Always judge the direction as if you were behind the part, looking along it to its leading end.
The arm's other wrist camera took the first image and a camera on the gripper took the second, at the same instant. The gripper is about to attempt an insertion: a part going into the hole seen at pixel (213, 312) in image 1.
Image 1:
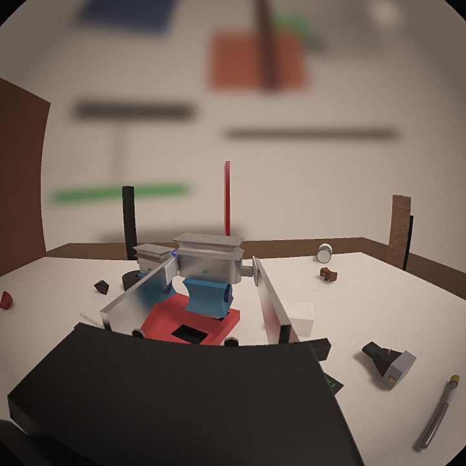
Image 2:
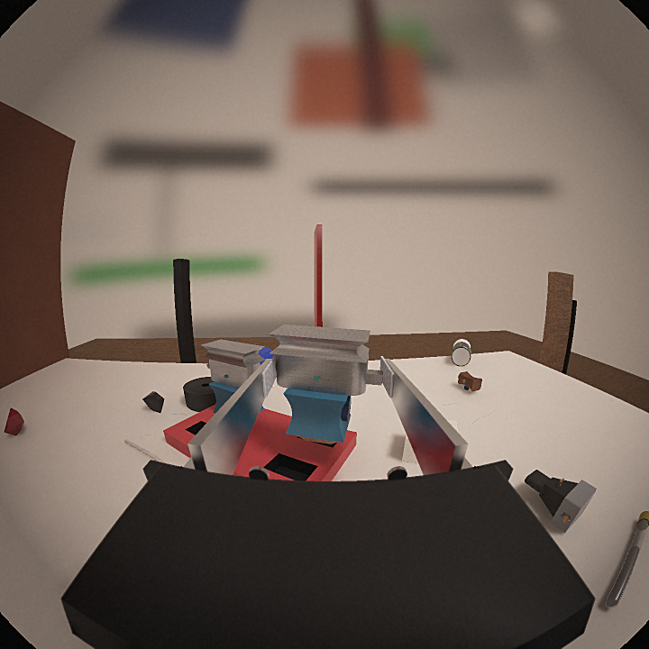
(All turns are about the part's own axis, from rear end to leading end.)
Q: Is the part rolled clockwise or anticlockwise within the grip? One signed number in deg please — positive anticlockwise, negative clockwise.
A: -12
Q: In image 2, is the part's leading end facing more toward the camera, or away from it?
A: Away
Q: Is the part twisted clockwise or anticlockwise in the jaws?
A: Clockwise
